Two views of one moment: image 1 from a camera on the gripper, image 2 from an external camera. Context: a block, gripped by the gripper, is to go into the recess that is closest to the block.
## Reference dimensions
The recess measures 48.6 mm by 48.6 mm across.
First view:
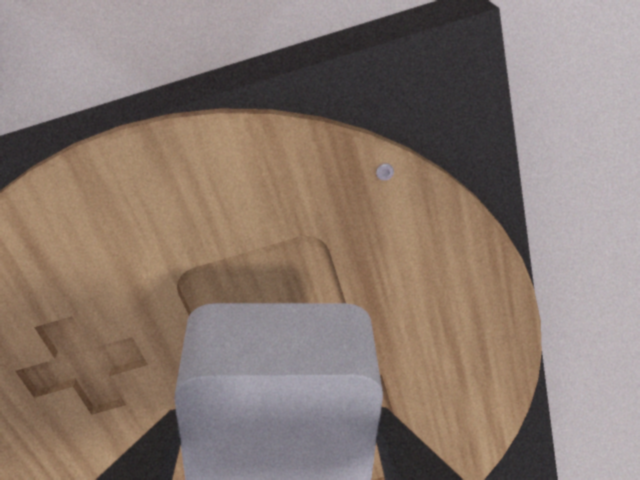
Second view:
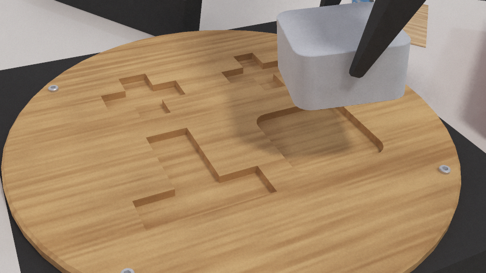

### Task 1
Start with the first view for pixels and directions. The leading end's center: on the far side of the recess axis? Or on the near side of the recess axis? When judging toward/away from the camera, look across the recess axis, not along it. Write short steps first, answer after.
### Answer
The first view: leading end at [279, 368], recess at [269, 313]
The second view: leading end at [337, 78], recess at [318, 133]
Let g be the gap along the axis, d the offset away from the first view's camera, and s the offset to the right in the first view
s ≈ 1.7 mm
In the first view it looks 15.1 mm out along the axis: 0.6 g + 0.8 d - 0.01 s = 15.1
In the second view it looks 25.5 mm out along the axis: 0.81 g - 0.22 d - 0.54 s = 25.5
Solving: g = 31.4 mm, d = -4.6 mm
=> near side
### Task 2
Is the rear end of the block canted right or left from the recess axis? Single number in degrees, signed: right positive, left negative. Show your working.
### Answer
Leading end at [279, 368]
20 mm back along its center line: [279, 427]
If it were straight, that would be at [283, 422]
The difference has a component of 4.9 px left
At about 4.02 px/mm, that's 4.9 / 4.02 = 1.2 mm
Its rear end leans asin(1.2 / 20) = 3° that way, so its leading end points right
=> -3
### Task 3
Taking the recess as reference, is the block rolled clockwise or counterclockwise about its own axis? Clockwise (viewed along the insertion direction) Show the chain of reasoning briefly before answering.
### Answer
Across its leading end, its midline runs from [192, 368] to [366, 367]
Matched to the recess, that would run from [197, 386] to [364, 349]
So it's rolled about 17° clockwise
=> clockwise
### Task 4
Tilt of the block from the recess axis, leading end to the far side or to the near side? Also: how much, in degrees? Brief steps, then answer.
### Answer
If it were straight, the block would be seen about 42° from end-on
It's seen about 47° from end-on
Its rear end leans 47 - 42 = 5° to the far side, so its leading end points to the near side
=> near side, 5°
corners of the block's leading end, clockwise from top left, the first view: [184, 302], [373, 302], [359, 423], [198, 425]
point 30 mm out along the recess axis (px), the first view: [274, 377]
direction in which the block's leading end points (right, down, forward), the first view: [-0.05, -0.58, 0.81]
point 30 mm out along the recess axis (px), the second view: [326, 79]
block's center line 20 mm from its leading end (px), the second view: [339, 37]
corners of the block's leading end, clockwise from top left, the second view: [275, 61], [371, 49], [410, 98], [297, 112]
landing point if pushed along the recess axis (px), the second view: [328, 134]
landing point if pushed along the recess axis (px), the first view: [274, 301]
